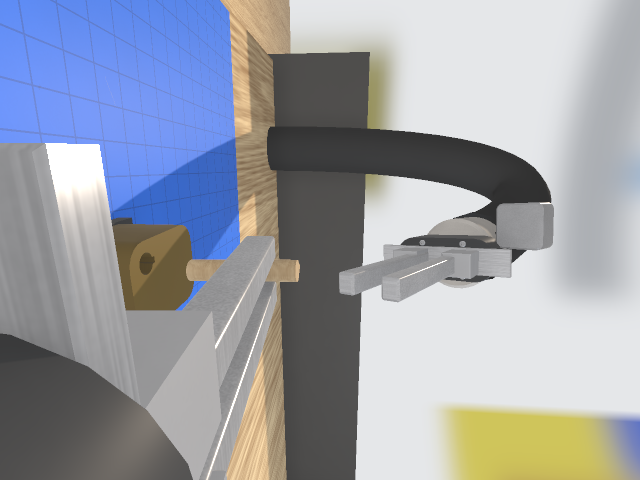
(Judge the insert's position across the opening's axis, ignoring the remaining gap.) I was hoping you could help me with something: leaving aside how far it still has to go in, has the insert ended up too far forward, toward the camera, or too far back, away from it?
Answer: back
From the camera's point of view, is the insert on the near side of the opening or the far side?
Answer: The far side.
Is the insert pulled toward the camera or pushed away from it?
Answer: pushed
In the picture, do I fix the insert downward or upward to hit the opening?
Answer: Fix it upward in the picture.
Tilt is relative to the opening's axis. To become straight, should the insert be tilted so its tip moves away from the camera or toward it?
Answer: It should be tilted so its tip moves toward the camera.
